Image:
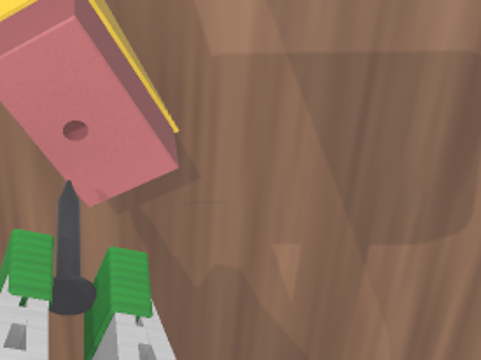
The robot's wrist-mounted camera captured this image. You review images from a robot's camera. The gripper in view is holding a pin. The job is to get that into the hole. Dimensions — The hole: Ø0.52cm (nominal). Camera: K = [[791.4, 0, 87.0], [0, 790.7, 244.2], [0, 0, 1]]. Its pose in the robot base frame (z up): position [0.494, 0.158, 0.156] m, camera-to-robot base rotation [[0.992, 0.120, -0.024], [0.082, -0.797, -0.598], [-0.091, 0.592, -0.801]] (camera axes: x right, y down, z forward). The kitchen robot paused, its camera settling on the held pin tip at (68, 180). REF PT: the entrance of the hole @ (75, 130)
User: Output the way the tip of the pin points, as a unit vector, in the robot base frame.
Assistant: [-0.12, 0.16, -0.98]
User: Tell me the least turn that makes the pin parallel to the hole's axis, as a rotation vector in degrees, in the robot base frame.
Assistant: [0, 0, 0]
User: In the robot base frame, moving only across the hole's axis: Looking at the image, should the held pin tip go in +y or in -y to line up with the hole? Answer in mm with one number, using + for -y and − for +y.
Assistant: -5.5
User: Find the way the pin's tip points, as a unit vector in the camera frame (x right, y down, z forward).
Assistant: [-0.01, -0.72, 0.69]
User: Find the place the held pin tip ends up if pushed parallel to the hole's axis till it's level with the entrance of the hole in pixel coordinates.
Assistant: (69, 152)
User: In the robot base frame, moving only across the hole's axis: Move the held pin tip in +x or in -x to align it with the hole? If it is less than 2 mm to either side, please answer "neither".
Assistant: neither
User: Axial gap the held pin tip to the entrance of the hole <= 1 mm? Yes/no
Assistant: No
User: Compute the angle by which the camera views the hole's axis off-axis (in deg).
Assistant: 38
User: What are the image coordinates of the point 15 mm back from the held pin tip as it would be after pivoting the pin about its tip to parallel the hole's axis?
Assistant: (68, 235)
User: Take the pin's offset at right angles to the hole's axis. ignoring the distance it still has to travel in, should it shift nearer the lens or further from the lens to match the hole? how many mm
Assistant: nearer the lens, 5.5 mm
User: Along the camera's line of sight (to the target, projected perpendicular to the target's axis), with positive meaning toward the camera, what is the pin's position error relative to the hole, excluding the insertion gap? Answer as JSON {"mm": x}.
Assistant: {"mm": -5.5}
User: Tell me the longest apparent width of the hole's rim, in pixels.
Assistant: 26
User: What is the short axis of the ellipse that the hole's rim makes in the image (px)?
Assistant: 20
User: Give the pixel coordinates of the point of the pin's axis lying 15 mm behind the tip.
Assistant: (68, 235)
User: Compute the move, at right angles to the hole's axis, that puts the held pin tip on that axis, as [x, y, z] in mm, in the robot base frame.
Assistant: [1.0, 5.5, 0.8]
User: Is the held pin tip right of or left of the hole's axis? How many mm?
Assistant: 1.3 mm left
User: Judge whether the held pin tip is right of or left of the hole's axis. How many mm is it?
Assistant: 1.3 mm left
